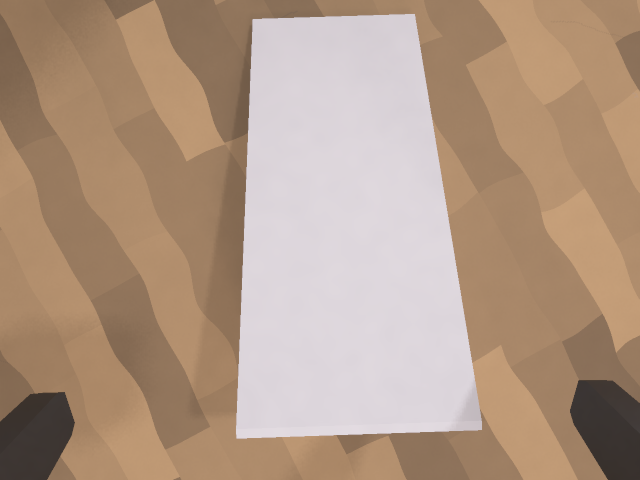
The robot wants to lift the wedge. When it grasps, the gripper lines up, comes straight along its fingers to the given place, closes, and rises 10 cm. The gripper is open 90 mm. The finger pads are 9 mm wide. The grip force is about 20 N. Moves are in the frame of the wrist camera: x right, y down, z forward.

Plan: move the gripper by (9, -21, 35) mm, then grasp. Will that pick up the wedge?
Yes.
